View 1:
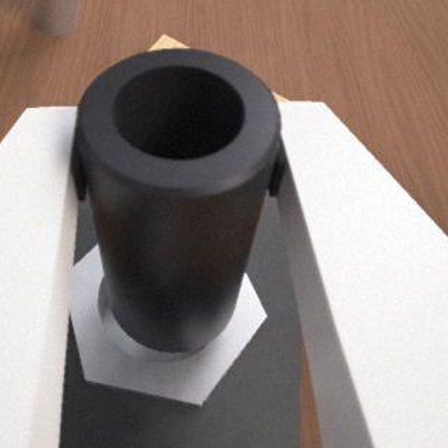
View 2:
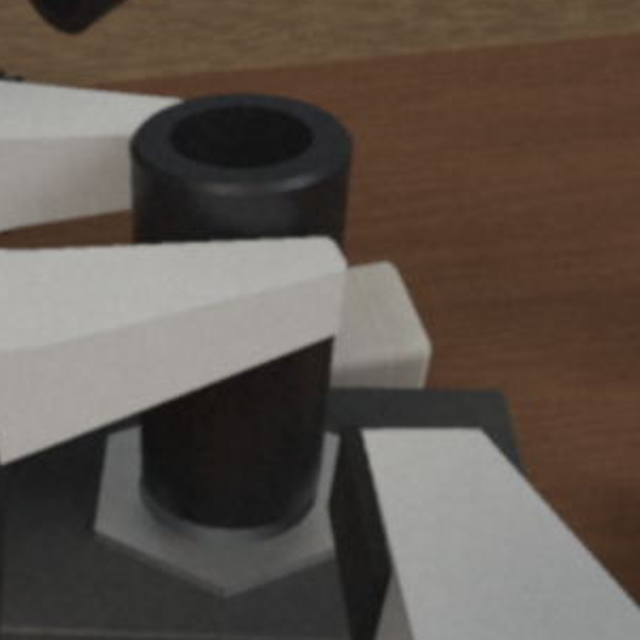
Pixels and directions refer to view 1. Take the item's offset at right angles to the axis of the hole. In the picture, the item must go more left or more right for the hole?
More left

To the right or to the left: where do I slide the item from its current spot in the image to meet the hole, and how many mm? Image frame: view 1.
To the left, 3 mm

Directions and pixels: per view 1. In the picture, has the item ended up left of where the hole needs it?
No
